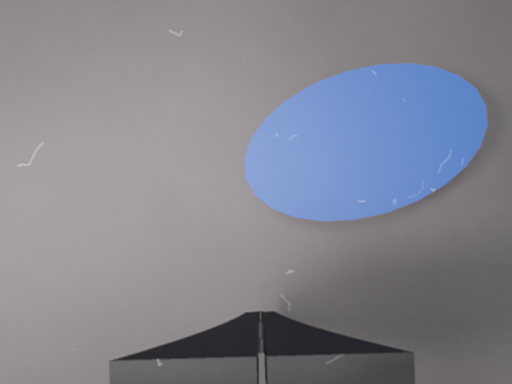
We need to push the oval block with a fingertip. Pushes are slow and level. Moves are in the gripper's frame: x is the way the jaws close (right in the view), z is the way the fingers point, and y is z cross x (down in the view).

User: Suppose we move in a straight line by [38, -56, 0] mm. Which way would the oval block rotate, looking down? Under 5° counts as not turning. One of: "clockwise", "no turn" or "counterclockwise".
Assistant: no turn
